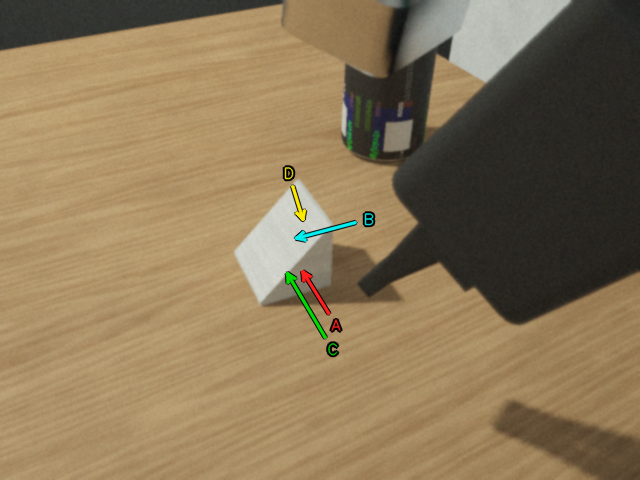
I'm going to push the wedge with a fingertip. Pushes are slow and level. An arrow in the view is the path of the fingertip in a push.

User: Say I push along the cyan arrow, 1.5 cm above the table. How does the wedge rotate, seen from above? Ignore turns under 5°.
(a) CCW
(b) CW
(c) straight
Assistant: a
